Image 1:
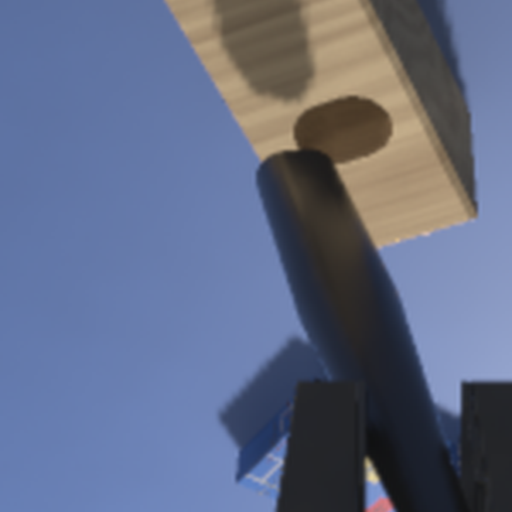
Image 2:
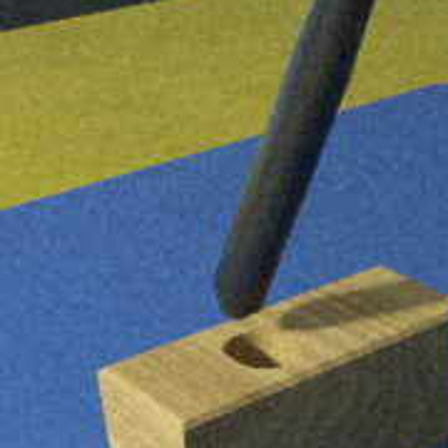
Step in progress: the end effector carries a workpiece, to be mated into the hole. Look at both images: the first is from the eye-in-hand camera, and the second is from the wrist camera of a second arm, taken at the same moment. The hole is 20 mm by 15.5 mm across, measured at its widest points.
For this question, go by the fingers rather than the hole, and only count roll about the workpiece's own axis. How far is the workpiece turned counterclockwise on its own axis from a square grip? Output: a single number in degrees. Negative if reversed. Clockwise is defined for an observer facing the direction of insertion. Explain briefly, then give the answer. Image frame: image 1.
Across its leading end, its midline runs from (269, 172) to (317, 168)
Square in the fingers, that would run from (269, 171) to (317, 168)
So it's rolled about 0°
=> 0
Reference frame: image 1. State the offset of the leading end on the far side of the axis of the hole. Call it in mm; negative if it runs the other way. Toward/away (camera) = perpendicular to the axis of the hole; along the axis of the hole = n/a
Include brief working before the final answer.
Image 1: leading end at (293, 170), hole at (342, 130)
Image 2: leading end at (232, 307), hole at (261, 349)
Let g be the gap along the axis, d the offset away from image 1's camera, and s the offset to the right in image 1
s ≈ -9.0 mm
In image 1 it looks 8.1 mm out along the axis: 0.62 g + 0.78 d + 0.02 s = 8.1
In image 2 it looks 10.3 mm out along the axis: 0.89 g - 0.06 d - 0.46 s = 10.3
Solving: g = 7.2 mm, d = 4.9 mm
=> 4.9
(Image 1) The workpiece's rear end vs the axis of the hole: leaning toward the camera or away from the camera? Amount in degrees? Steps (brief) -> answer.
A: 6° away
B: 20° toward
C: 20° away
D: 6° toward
Leading end at (293, 170)
50 mm back along its center line: (337, 276)
If it were straight, that would be at (276, 367)
The difference has a component of 76.3 px toward the camera
At about 4.35 px/mm, that's 76.3 / 4.35 = 17.5 mm
Its rear end leans asin(17.5 / 50) = 20° that way, so its leading end points away from the camera
=> B
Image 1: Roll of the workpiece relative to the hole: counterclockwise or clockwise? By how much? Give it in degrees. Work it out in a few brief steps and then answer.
Across its leading end, its midline runs from (269, 172) to (317, 168)
Matched to the hole, that would run from (272, 181) to (315, 159)
So it's rolled about 24° clockwise
=> 24° clockwise
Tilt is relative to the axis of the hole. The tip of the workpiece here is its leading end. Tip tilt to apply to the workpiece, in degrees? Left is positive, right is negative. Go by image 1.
-10°
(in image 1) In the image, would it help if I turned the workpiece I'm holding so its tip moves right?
Yes
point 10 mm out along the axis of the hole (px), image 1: (341, 163)
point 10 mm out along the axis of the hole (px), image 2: (258, 310)
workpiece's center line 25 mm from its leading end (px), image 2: (265, 217)
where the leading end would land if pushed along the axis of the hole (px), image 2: (235, 335)
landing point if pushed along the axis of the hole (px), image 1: (295, 146)
